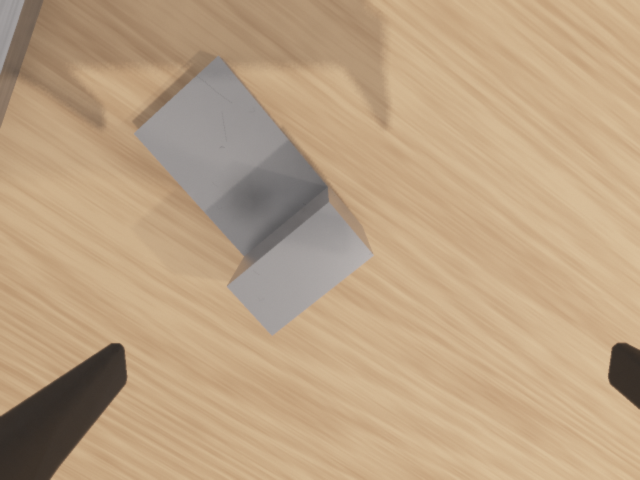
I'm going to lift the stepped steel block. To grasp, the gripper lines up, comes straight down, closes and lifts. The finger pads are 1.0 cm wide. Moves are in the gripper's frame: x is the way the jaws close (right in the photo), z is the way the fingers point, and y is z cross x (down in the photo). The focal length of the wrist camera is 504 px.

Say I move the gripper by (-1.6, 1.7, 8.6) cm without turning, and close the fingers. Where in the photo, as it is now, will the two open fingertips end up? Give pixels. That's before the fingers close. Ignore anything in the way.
(171, 302) and (442, 302)

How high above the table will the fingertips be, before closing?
2.4 cm

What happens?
It slips out as the fingers close.

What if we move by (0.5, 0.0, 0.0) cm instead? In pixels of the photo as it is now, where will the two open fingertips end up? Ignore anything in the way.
(146, 362) and (630, 362)

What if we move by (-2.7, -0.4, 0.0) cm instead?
(2, 344) and (489, 344)

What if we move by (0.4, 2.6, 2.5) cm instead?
(180, 408) and (562, 408)
